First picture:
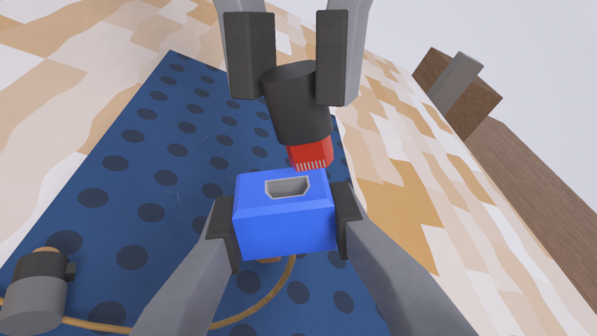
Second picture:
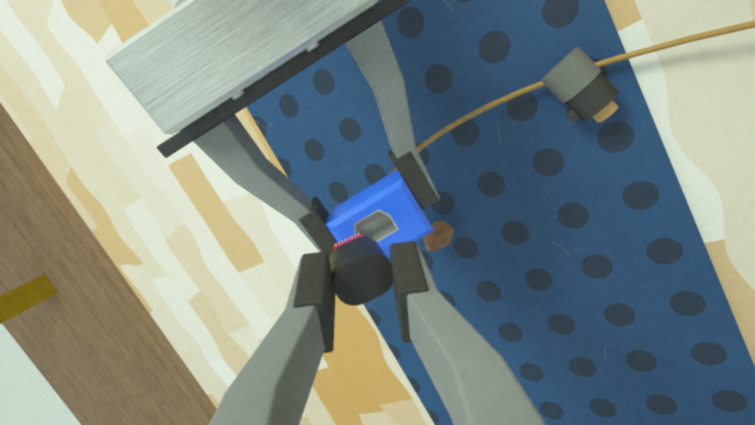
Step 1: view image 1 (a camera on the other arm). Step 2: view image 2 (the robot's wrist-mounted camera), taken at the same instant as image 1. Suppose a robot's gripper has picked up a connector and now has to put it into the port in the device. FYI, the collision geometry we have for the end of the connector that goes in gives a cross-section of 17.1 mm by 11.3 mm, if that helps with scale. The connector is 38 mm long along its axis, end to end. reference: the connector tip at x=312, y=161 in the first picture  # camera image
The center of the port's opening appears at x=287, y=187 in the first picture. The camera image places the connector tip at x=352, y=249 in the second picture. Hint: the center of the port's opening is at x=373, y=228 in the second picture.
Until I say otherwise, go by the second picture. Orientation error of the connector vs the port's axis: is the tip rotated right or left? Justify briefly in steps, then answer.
Tip at x=352, y=249
30 mm back along its center line: x=361, y=272
If it were straight, that would be at x=350, y=278
The difference has a component of 10.6 px right
At about 2.8 px/mm, that's 10.6 / 2.8 = 3.8 mm
Its back end leans asin(3.8 / 30) = 7° that way, so its tip points left
Final answer: left
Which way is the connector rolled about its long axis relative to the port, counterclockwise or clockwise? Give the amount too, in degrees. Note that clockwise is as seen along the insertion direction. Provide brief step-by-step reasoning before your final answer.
Across its tip, its midline runs from x=333, y=258 to x=370, y=241
Matched to the port, that would run from x=335, y=260 to x=368, y=238
So it's rolled about 8° clockwise
Final answer: 8° clockwise
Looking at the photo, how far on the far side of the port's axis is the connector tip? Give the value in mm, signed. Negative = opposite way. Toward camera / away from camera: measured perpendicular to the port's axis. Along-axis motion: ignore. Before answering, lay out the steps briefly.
The second picture: tip at x=352, y=249, port at x=373, y=228
The first picture: tip at x=312, y=161, port at x=287, y=187
Let g be the gap along the axis, d the offset away from the second picture's camera, and s the offset to the right in the second picture
s ≈ -9.9 mm
In the second picture it looks 7.9 mm out along the axis: 0.29 g + 0.95 d + 0.09 s = 7.9
In the first picture it looks 8.8 mm out along the axis: 0.78 g + 0.53 d + 0.33 s = 8.8
Solving: g = 11.6 mm, d = 5.7 mm
Final answer: 5.7
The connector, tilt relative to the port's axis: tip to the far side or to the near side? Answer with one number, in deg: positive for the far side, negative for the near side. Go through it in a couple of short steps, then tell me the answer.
If it were straight, the connector would be seen about 20° from end-on
It's seen about 17° from end-on
Its back end leans 20 - 17 = 3° to the near side, so its tip points to the far side
Final answer: 3
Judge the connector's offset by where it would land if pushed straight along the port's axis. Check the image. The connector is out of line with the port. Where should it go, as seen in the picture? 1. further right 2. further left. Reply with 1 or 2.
1
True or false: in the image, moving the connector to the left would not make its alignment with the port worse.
False
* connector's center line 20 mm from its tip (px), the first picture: x=301, y=118
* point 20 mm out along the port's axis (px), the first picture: x=281, y=147
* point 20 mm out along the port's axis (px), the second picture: x=375, y=242
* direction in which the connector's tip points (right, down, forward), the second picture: [-0.18, -0.16, 0.97]
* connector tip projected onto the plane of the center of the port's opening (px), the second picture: x=352, y=241
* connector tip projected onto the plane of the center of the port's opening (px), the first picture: x=314, y=184
